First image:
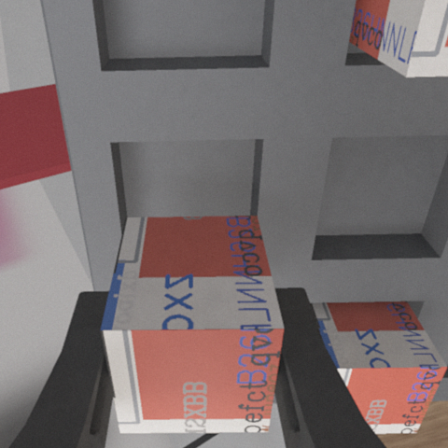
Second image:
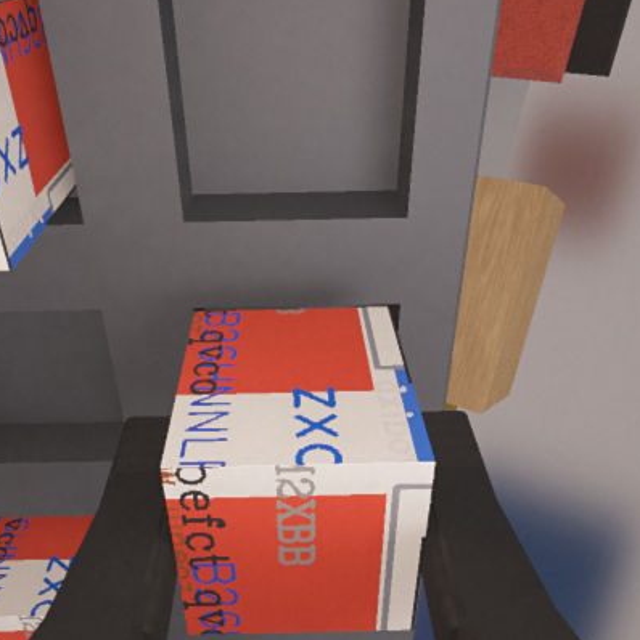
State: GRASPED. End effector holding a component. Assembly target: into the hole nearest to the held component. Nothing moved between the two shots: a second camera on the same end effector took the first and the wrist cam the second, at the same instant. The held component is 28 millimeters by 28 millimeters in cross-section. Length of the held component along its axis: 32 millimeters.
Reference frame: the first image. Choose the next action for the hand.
Shift the component 9 mm towards the camera. Then slide it straight in.
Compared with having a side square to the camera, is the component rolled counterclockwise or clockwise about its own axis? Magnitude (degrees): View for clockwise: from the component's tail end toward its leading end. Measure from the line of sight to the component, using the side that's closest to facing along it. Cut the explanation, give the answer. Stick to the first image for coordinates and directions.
Counterclockwise, 0.5°
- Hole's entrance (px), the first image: [188, 207]
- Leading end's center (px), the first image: [192, 267]
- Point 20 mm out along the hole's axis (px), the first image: [188, 256]
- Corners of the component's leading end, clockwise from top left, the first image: [125, 217], [257, 215], [249, 310], [136, 311]
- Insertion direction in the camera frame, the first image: [0.00, -0.56, 0.83]
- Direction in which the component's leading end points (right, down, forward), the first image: [0.01, -0.57, 0.82]
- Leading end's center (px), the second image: [294, 387]
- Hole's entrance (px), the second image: [298, 387]
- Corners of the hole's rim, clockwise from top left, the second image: [193, 307], [400, 303], [387, 456], [210, 459]
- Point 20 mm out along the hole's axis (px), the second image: [300, 468]
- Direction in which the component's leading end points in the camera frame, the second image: [-0.01, -0.52, 0.85]
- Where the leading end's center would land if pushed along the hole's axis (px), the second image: [293, 344]
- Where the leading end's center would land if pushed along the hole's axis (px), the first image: [191, 238]
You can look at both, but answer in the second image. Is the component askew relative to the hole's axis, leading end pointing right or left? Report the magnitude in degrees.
Left, 0.5°
